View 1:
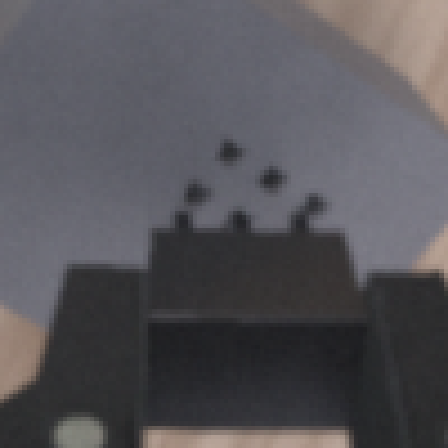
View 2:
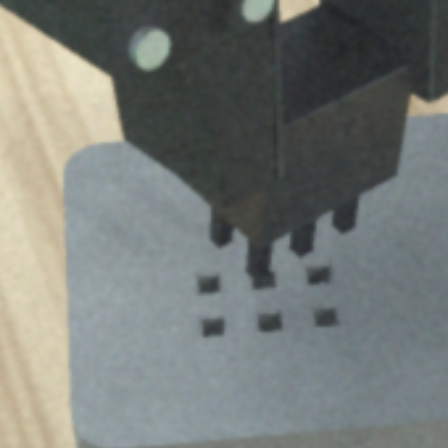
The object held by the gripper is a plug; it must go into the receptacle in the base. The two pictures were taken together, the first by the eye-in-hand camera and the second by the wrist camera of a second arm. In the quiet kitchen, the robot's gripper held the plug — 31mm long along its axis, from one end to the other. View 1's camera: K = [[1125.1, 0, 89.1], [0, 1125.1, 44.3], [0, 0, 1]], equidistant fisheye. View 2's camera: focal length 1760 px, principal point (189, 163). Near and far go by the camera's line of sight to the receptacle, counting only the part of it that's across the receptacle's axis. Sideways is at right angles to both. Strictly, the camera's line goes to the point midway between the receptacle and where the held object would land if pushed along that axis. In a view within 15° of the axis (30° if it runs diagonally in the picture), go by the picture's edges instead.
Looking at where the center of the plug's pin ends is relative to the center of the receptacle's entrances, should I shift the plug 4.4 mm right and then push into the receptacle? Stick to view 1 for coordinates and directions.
No. Swing the plug's tail end 5.6° right and 3.1° away from the camera, pivoting on its tip. Turn it 34.3° clockwise, as seen from its tail end. Then make that move, and slide it straight in.
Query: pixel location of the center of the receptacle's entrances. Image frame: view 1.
(255, 202)
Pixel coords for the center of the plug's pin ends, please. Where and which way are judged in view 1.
(238, 245)
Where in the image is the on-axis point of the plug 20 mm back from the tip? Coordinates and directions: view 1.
(248, 325)
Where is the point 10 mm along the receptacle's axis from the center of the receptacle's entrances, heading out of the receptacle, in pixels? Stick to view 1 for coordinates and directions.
(269, 236)
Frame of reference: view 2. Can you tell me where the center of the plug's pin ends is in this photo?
(282, 233)
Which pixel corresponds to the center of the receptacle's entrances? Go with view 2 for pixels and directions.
(266, 298)
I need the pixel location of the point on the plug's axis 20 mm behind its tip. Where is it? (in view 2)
(294, 126)
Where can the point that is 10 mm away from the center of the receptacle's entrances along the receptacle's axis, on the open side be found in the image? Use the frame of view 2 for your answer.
(265, 252)
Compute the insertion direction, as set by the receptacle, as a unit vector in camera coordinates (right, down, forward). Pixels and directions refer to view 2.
[0.05, 0.71, 0.71]
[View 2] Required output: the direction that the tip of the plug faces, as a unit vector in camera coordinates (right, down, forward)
[-0.05, 0.75, 0.66]
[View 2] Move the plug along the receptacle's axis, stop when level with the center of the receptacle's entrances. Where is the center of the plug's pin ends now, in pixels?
(283, 279)
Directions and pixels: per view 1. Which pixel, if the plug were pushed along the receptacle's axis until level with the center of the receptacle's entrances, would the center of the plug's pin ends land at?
(226, 211)
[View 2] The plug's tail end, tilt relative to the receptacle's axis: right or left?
right
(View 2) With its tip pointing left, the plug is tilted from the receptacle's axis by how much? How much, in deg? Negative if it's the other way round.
5.5
